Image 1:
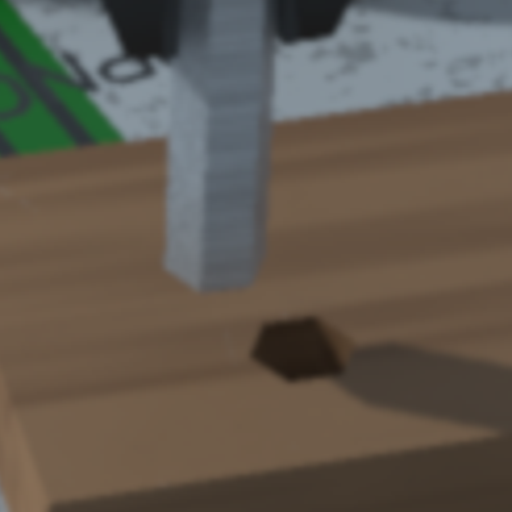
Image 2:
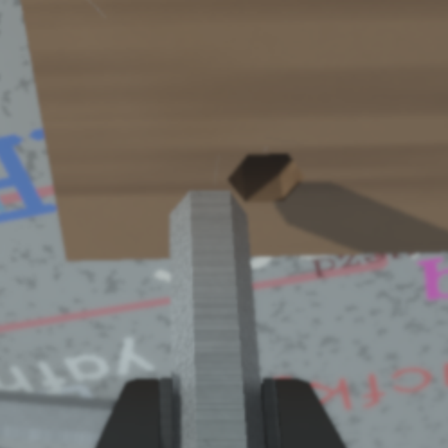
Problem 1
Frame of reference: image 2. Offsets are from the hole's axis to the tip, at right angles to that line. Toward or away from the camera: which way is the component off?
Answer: Toward the camera
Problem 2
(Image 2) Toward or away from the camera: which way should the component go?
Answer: Away from the camera
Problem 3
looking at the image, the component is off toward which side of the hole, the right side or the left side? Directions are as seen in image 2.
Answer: the left side
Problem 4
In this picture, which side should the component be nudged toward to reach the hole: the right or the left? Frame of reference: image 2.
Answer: It should be nudged toward the right.
